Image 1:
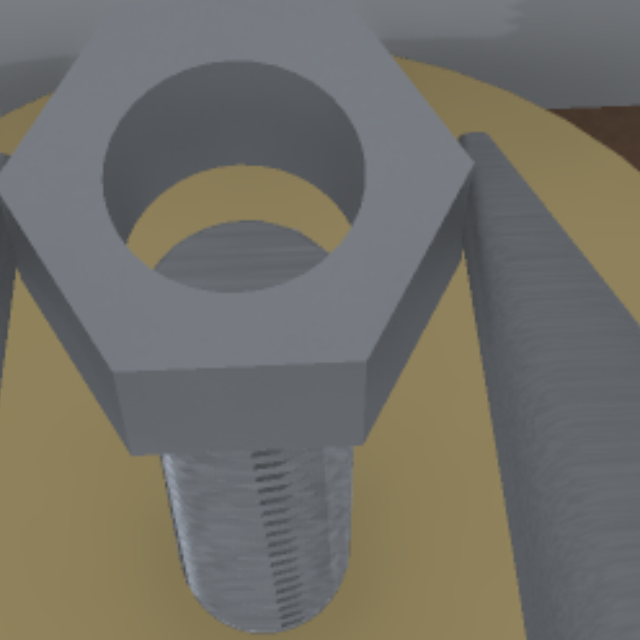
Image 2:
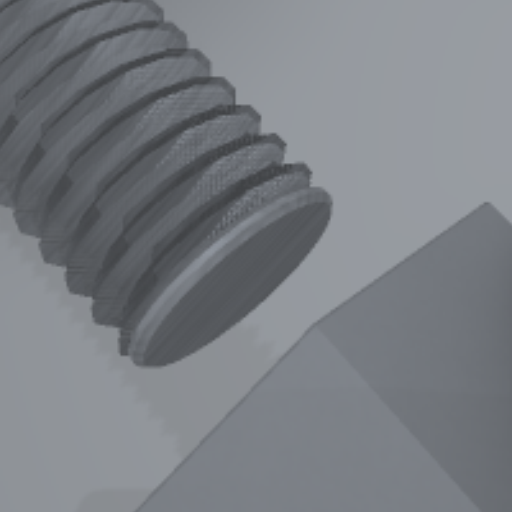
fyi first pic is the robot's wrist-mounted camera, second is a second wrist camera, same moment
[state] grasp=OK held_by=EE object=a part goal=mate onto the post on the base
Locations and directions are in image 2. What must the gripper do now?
It's lined up and straight, so slide it straight on.
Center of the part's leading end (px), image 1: (241, 270)
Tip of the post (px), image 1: (245, 315)
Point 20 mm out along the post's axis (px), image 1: (237, 229)
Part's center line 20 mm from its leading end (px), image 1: (234, 175)
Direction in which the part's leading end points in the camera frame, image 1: [0.01, 0.51, 0.86]
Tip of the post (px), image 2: (242, 285)
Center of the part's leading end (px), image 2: (318, 373)
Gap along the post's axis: 11 mm
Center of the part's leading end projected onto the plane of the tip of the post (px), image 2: (241, 285)
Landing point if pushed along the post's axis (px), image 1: (245, 315)
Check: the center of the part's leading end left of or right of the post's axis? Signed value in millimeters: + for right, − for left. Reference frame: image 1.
0
